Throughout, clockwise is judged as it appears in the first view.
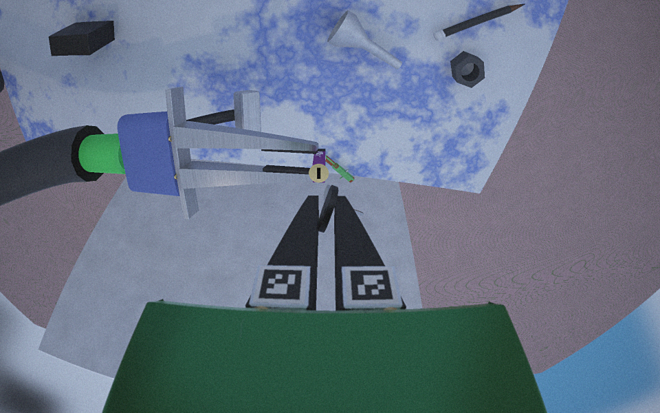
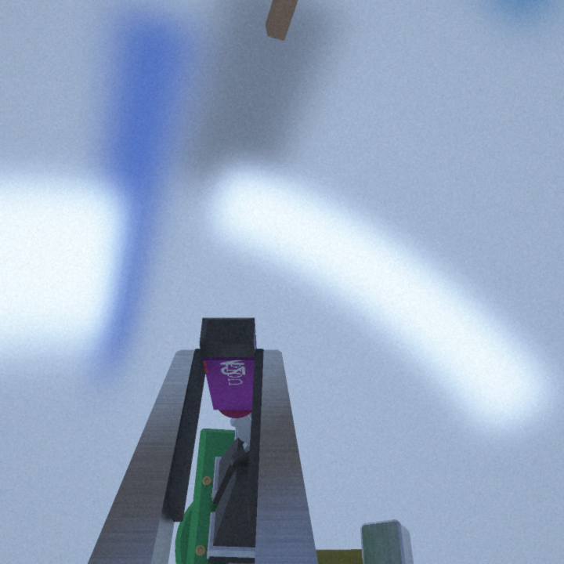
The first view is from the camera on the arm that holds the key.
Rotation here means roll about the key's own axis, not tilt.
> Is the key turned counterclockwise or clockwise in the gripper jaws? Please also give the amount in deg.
19° clockwise
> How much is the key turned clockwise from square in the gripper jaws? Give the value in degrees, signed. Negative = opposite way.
+19
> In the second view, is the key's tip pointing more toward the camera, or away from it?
toward
